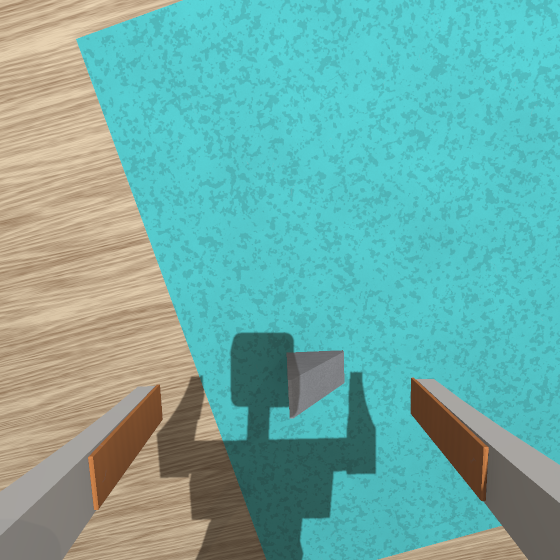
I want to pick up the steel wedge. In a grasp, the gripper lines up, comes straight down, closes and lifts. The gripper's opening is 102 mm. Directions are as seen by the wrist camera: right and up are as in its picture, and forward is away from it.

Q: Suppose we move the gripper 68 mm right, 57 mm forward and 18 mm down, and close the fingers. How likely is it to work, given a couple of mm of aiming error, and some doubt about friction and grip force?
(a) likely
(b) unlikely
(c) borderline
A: b

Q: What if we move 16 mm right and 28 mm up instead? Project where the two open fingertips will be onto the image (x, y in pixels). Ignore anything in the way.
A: [200, 333] and [448, 326]

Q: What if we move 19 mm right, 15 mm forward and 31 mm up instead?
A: [217, 319] and [434, 313]

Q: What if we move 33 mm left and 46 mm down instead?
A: [82, 513] and [330, 508]

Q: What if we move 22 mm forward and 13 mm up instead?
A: [182, 354] and [388, 348]
